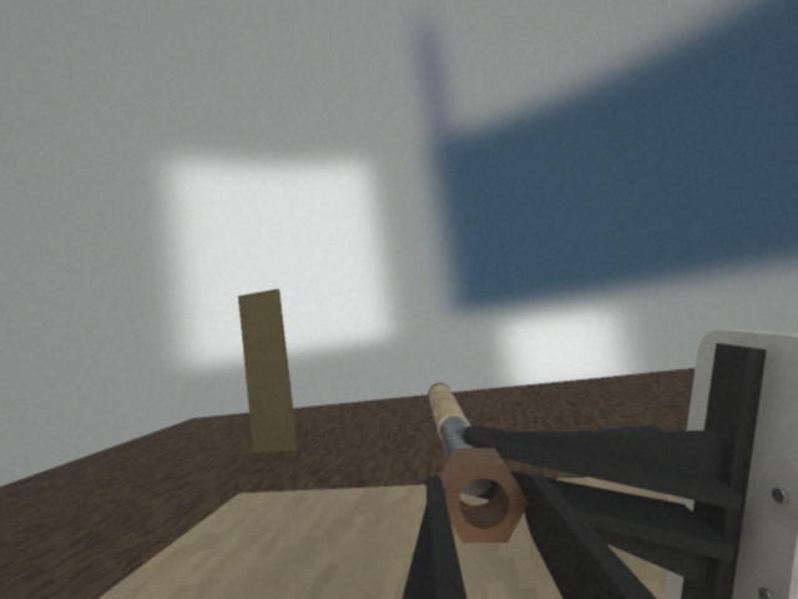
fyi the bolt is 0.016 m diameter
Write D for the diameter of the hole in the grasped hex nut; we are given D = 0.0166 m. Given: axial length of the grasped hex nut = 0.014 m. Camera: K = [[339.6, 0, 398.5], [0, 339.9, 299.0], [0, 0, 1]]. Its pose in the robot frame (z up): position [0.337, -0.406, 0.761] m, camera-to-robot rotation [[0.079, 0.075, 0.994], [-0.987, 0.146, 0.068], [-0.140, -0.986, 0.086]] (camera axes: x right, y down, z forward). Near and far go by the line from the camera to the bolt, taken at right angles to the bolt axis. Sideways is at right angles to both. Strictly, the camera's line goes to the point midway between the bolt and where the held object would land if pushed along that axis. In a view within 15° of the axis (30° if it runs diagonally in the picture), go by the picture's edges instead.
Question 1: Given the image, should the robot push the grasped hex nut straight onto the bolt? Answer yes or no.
Yes. It's lined up and straight, so guide it straight on.

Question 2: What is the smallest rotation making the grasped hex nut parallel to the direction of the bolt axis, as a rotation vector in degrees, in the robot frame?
[0, 0, 0]

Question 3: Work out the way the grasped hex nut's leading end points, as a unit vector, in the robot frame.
[1.00, 0.06, 0.06]

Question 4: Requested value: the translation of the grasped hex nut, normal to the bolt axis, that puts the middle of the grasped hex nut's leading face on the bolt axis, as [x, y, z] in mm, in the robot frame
[0.0, 0.0, -0.2]

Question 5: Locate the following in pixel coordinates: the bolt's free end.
(472, 476)

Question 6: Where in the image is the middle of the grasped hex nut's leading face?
(475, 482)

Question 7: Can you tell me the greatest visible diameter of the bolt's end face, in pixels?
38 px

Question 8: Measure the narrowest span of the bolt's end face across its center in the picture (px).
37 px

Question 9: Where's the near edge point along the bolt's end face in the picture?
(465, 458)

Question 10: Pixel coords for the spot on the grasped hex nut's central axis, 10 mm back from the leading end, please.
(481, 497)

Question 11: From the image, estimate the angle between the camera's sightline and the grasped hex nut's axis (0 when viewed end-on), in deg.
29°

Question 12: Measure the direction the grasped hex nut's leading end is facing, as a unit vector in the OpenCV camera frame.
[0.01, 0.02, 1.00]

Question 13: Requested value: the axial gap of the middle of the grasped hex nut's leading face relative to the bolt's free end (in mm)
5.1 mm

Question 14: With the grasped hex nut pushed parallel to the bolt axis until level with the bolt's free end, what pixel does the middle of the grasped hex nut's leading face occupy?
(472, 475)

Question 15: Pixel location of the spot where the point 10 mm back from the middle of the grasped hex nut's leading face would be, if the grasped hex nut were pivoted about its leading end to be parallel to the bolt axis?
(481, 497)
